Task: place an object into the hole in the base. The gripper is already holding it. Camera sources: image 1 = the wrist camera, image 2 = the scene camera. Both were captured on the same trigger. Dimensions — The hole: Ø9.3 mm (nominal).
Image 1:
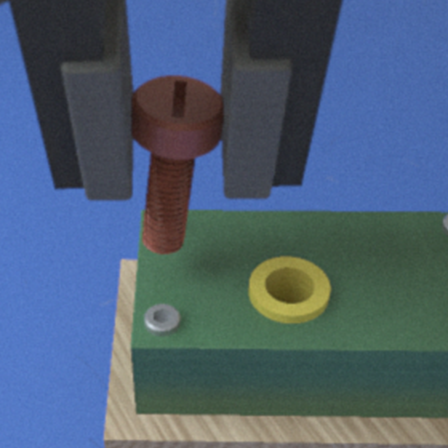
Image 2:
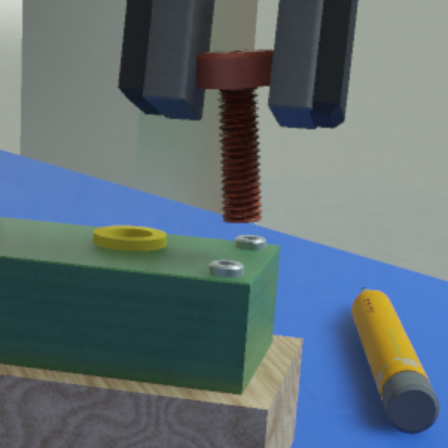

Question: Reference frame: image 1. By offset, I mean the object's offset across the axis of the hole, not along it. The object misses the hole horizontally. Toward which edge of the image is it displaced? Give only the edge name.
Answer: left
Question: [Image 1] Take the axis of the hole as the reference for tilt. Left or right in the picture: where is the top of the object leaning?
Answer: Right
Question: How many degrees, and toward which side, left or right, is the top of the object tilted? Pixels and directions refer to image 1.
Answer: 6 degrees, right
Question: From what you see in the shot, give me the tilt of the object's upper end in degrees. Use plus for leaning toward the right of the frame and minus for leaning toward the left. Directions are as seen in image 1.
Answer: 6°
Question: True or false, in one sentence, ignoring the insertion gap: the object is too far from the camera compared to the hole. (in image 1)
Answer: True, it is too far from the camera.
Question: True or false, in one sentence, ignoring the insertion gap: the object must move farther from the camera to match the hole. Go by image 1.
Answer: False, it must not move farther from the camera.
